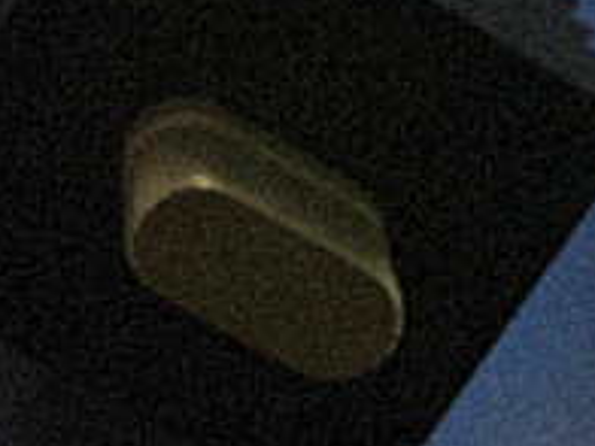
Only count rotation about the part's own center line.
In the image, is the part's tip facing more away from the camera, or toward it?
Toward
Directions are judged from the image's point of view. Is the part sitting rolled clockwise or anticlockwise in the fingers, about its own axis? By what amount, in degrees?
Clockwise, 7 degrees
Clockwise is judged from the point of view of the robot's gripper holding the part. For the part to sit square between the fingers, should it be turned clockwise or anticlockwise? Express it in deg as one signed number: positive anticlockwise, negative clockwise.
-7
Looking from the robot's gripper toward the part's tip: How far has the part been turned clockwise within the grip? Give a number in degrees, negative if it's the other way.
-7
